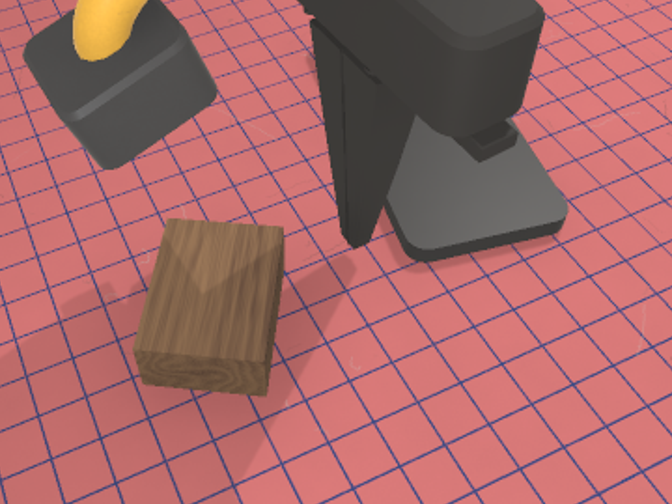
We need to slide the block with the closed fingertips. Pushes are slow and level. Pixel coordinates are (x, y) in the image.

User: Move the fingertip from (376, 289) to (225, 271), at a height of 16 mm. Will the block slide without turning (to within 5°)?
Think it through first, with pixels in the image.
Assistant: In the image, it goes mostly left.
The center of mass is at (215, 303). Projected to the push's height, it's at (214, 297).
The push's line passes above the center of mass.
Pushing left, above the center of mass, turns it counterclockwise.
Answer: No.
